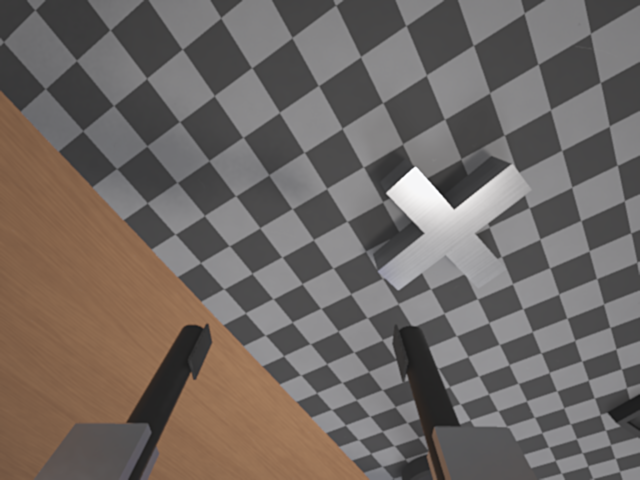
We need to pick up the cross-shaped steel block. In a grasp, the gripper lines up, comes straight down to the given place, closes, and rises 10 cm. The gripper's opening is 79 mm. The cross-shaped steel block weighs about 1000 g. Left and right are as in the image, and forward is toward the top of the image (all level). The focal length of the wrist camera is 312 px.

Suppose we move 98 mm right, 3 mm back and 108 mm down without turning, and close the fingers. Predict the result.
It's held firmly, and lifts cleanly.

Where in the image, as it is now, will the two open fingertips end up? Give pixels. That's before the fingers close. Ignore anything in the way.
[390, 235] and [496, 235]

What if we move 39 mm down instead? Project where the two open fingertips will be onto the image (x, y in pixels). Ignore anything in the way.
[234, 282] and [378, 282]

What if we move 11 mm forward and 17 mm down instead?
[219, 290] and [388, 290]
